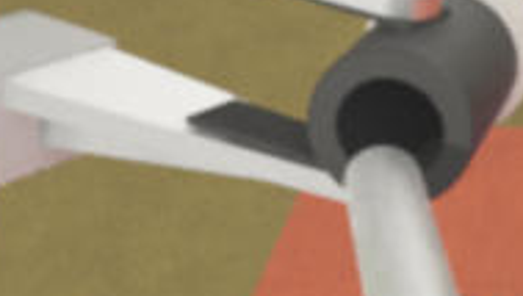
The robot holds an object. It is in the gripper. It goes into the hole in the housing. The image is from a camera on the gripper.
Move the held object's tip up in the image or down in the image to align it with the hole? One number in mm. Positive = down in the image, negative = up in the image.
-3

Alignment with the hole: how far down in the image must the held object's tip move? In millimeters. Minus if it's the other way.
-3

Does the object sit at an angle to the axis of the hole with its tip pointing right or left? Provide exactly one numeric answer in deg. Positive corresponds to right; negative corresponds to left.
-19

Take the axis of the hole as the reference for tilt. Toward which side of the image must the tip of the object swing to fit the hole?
Right
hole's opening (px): (390, 130)
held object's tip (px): (382, 181)
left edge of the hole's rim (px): (335, 129)
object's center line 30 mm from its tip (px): (407, 283)
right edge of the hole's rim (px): (444, 130)
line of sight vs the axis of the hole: 24°
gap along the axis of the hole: 9 mm
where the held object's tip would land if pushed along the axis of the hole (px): (401, 155)
